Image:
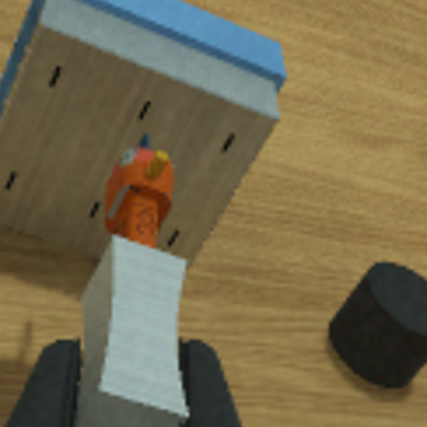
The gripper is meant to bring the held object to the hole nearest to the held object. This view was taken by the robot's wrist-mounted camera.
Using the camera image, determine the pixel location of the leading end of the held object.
[142, 143]
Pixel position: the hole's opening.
[144, 110]
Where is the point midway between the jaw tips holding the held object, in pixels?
[130, 349]
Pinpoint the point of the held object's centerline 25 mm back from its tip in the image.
[137, 218]
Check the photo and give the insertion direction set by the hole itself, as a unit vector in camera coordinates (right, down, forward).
[-0.02, -0.56, 0.83]
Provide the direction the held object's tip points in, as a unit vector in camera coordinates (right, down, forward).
[-0.02, -0.56, 0.83]
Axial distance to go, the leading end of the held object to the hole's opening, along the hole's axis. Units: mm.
12.9 mm
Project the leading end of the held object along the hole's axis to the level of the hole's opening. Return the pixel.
[144, 110]
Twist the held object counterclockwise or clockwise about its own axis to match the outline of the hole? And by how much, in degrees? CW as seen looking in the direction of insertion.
Unclear from this view: probably between 21 deg clockwise and 18 deg counterclockwise. A closer look or another angle would help.
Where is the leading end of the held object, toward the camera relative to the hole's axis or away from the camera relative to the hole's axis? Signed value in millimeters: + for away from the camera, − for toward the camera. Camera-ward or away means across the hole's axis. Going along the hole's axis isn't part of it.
-0.1
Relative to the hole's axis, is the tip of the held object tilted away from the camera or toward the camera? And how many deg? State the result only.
0 deg
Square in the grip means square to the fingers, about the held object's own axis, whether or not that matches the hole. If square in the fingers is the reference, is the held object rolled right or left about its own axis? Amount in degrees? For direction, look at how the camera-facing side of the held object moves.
Can't tell exactly from this view: probably between 17 deg right and 56 deg right. A closer look or another angle would help.
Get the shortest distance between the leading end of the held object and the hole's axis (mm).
0.1 mm
